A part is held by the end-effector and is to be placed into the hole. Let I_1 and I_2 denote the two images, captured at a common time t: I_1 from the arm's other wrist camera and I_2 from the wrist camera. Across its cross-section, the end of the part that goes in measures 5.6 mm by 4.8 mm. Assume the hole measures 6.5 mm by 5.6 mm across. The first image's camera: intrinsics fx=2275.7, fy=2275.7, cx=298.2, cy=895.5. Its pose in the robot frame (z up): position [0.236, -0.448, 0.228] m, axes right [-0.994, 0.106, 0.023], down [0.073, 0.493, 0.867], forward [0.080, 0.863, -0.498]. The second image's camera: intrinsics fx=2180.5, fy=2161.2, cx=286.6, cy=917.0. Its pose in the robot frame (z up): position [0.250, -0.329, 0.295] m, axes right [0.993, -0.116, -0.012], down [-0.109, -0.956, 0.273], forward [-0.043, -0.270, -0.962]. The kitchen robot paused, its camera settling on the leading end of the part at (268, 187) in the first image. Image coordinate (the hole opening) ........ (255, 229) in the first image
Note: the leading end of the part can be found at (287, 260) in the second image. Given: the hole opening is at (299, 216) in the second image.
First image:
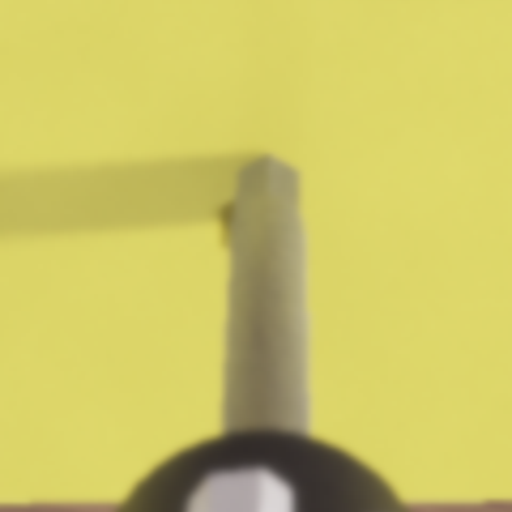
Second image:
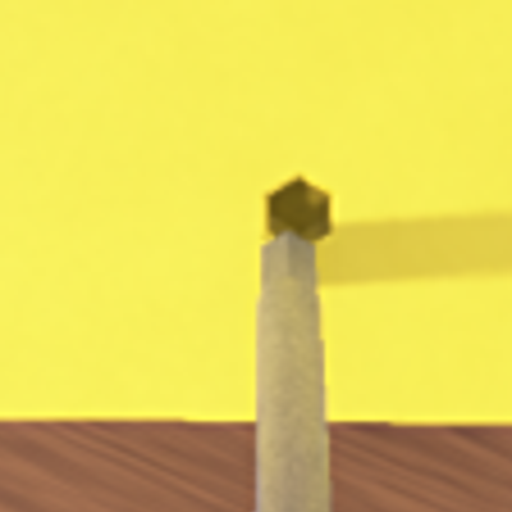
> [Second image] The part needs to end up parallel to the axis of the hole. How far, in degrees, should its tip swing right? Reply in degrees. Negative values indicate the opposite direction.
1
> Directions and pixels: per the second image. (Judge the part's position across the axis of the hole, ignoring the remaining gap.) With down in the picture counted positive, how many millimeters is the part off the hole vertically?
3.7 mm
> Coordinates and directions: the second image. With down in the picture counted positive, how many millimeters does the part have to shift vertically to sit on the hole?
-3.7 mm
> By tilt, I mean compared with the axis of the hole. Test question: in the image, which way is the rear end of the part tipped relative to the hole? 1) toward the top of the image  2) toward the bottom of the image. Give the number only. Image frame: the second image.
2
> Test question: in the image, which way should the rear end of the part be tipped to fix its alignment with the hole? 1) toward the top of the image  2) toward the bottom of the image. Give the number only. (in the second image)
1
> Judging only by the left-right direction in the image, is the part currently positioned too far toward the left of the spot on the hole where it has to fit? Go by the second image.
Yes
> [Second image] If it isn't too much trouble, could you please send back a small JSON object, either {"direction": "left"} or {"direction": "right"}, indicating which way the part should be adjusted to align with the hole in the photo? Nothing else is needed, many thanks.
{"direction": "right"}
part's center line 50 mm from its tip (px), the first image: (264, 469)
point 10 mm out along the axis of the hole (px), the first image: (257, 293)
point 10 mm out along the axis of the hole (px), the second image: (298, 247)
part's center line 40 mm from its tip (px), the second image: (292, 480)
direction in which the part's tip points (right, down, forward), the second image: [-0.01, -0.65, 0.76]
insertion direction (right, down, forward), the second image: [0.01, -0.54, 0.84]
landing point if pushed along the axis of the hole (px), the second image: (287, 258)
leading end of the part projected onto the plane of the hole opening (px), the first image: (268, 184)
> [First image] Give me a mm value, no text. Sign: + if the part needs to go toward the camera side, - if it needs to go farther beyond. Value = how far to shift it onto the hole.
-3.7
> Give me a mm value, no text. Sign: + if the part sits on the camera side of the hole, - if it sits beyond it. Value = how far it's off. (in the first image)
3.7
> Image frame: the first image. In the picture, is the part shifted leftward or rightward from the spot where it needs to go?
It's shifted rightward.
